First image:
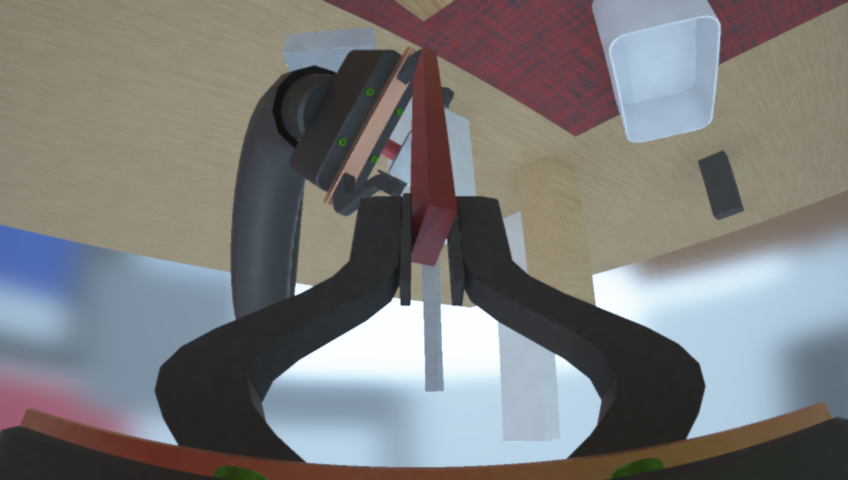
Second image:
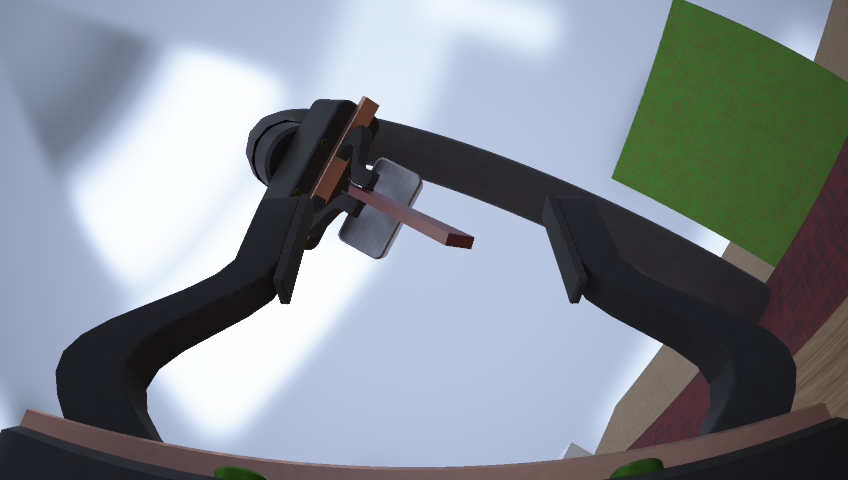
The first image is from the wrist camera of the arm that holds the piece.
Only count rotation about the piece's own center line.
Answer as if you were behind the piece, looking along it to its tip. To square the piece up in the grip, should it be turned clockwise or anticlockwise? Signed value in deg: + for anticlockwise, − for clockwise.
15.3
